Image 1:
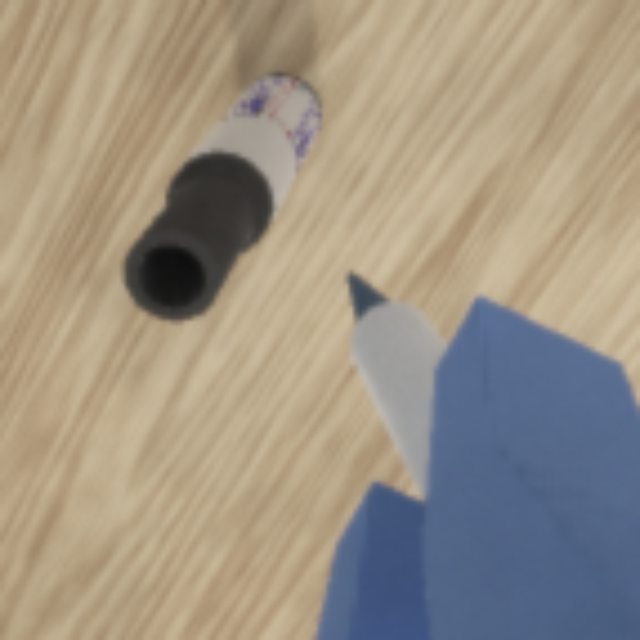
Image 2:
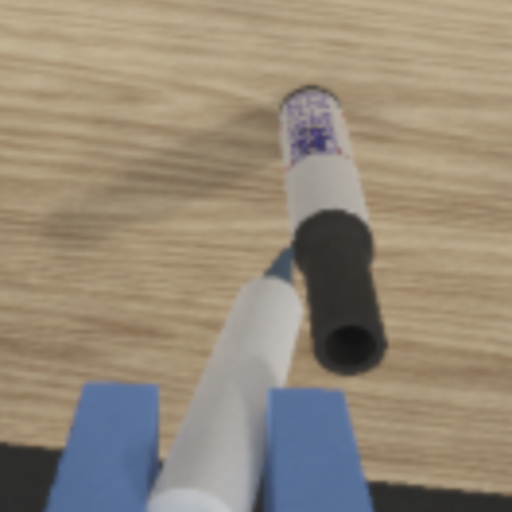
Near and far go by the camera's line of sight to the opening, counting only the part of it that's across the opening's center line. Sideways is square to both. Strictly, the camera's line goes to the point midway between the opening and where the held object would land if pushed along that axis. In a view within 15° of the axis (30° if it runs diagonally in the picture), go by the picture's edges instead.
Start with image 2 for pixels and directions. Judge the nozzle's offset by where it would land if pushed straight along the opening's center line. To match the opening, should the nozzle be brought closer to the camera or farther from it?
Farther
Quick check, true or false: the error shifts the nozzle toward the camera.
True
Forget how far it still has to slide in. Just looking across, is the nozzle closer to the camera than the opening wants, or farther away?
closer
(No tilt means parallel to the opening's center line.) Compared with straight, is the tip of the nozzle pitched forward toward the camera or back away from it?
The tip is pitched back away from the camera.
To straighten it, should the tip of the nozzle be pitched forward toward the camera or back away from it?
The tip should be pitched forward toward the camera.
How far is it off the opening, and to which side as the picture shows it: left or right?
9.1 mm to the left
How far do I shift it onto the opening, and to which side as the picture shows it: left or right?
9.1 mm to the right
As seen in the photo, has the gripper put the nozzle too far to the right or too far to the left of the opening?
It has put it too far to the left.
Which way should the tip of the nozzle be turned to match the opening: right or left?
Left
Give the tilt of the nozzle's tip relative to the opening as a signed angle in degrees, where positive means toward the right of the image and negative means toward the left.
+8°
